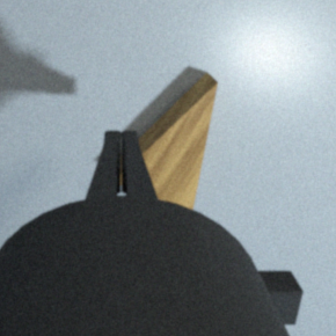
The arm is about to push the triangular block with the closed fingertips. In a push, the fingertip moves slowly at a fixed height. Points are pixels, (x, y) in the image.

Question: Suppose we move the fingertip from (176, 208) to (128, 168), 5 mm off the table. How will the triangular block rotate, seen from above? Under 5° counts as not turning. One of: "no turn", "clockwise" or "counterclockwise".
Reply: clockwise
